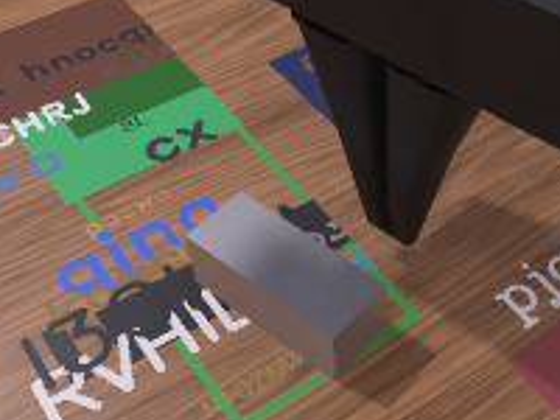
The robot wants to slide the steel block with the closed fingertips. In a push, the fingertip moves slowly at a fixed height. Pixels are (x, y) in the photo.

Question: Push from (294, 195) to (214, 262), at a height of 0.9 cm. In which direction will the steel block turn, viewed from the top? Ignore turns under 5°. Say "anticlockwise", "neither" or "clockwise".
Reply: anticlockwise
